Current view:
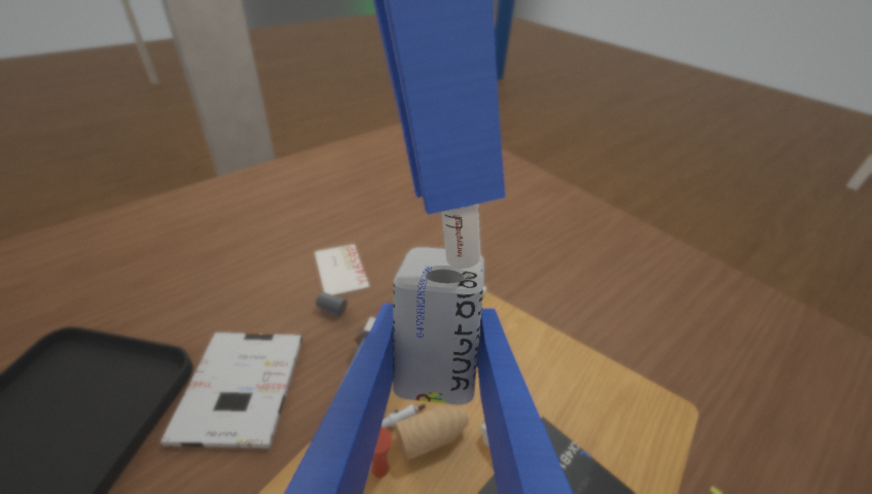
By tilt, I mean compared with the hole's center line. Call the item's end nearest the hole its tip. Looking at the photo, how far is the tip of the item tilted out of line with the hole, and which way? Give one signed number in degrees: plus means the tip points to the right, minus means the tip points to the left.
7°
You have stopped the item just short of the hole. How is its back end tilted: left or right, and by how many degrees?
Left, 7°
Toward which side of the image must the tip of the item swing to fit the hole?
Left
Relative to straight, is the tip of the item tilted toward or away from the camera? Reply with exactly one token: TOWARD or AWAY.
AWAY
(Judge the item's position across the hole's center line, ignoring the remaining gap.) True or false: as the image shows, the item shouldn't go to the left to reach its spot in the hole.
False
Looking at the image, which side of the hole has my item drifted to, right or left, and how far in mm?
Right, 5.4 mm
